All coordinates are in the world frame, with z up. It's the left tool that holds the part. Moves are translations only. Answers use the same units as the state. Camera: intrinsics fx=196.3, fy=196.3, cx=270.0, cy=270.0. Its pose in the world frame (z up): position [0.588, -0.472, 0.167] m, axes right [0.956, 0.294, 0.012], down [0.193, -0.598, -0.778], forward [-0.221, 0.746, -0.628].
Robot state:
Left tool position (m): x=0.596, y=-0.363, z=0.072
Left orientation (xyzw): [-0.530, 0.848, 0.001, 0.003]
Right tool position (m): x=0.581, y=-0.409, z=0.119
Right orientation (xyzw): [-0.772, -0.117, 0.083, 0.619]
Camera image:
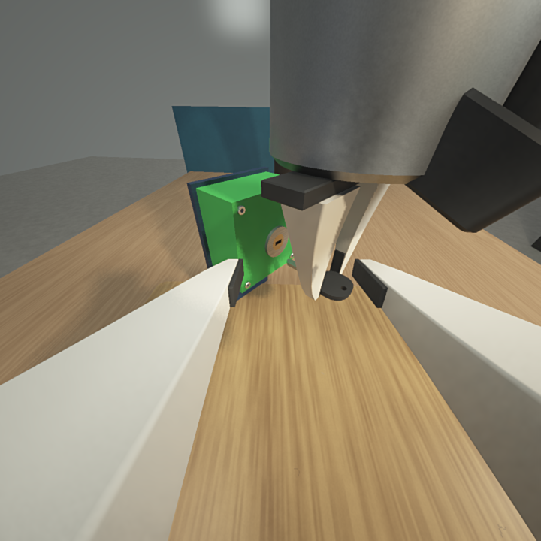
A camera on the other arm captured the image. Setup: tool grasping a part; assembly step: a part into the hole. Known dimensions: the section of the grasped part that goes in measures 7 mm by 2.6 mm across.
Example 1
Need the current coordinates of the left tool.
x=0.596, y=-0.363, z=0.072
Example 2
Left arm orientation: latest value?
[-0.530, 0.848, 0.001, 0.003]
